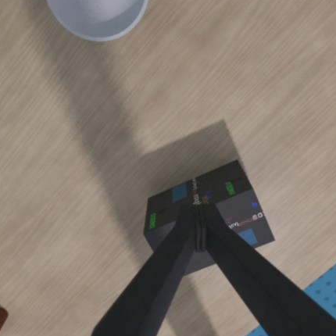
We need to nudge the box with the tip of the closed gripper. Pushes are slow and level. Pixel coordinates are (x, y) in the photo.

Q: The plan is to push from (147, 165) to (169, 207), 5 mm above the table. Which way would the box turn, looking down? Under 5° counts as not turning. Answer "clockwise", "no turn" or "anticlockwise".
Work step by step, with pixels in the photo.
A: In the photo, it goes mostly down.
The center of mass is at (205, 217). Projected to the push's height, it's at (202, 202).
The push's line passes left of the center of mass.
Pushing down, left of the center of mass, turns it counterclockwise.
Answer: anticlockwise
